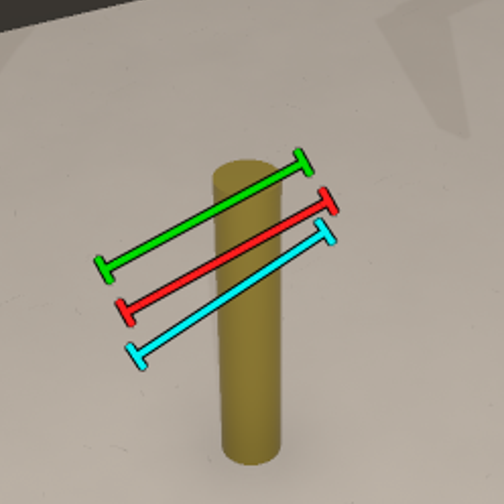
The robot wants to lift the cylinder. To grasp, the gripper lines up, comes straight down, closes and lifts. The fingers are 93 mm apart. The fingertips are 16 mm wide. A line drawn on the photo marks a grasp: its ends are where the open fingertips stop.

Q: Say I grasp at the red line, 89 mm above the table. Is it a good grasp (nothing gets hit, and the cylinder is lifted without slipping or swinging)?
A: Yes.
